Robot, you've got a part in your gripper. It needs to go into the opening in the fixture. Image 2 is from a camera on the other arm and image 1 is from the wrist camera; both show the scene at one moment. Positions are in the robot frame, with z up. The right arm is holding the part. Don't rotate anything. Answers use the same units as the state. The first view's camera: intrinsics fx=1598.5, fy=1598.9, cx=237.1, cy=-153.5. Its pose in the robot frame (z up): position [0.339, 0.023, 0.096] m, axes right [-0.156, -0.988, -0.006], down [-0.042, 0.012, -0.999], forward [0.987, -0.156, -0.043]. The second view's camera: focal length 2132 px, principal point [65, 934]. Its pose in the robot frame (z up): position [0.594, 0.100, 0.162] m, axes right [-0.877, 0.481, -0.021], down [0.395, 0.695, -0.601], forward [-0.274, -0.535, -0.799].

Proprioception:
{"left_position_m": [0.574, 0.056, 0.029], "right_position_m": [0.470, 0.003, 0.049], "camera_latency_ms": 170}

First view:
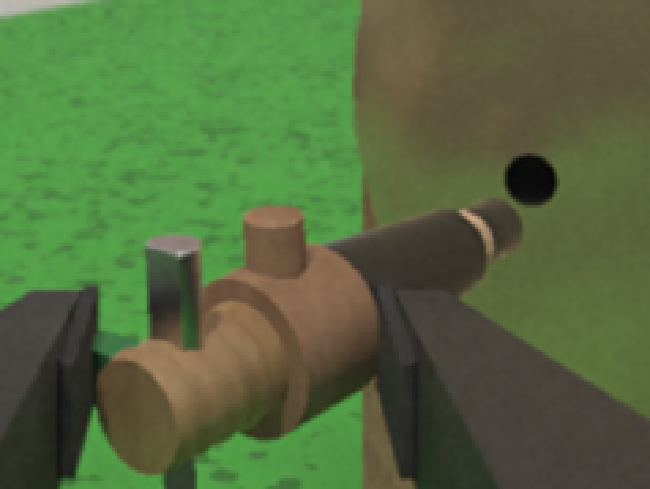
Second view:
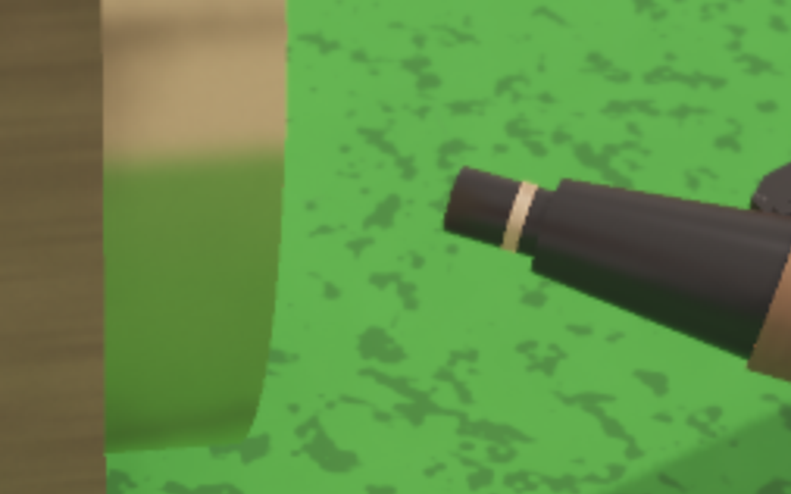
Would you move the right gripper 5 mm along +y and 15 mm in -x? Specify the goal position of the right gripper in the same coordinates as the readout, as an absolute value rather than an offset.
[0.455, 0.008, 0.049]
